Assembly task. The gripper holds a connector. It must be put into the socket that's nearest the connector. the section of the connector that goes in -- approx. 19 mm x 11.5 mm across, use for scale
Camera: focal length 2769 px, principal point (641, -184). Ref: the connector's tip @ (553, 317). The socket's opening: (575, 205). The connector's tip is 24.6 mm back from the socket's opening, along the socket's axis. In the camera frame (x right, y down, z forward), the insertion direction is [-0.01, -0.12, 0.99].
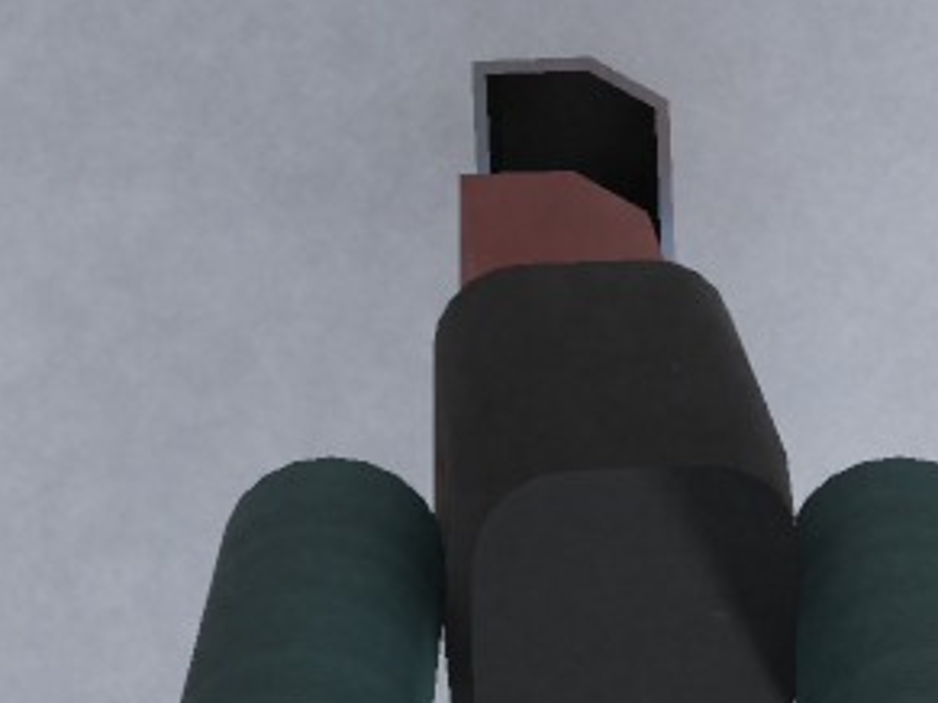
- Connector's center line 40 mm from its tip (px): (629, 636)
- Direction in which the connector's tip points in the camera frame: [-0.12, -0.20, 0.97]
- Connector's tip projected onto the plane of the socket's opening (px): (561, 212)
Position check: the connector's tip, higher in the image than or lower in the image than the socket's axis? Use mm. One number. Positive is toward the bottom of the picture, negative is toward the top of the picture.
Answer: +0.5
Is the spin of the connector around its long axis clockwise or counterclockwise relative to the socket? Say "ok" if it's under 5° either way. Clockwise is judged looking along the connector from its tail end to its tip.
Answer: ok
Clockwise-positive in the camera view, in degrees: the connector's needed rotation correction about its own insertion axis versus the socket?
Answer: -2°
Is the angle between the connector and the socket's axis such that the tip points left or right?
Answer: Left
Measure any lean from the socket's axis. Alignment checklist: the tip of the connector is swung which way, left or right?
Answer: left
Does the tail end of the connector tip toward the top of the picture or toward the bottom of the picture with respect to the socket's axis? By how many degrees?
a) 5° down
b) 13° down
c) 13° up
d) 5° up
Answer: a
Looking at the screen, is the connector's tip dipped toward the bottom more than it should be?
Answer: No
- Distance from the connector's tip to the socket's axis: 1.1 mm
